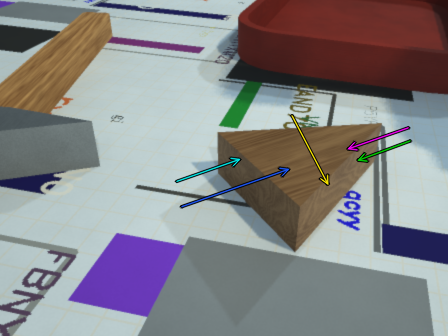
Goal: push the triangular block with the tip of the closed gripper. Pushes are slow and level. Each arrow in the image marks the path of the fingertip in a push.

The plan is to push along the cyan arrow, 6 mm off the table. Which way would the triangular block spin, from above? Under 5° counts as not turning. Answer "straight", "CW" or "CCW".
CW
